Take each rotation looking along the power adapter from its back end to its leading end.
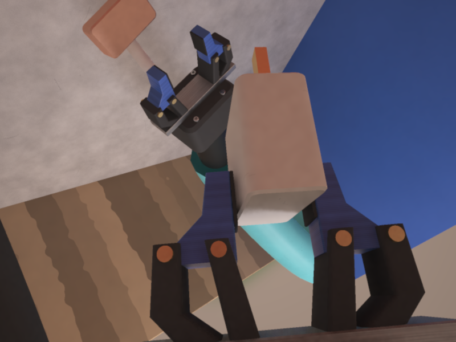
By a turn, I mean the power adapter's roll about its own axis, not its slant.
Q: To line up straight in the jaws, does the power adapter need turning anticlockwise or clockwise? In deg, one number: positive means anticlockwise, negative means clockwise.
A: 5
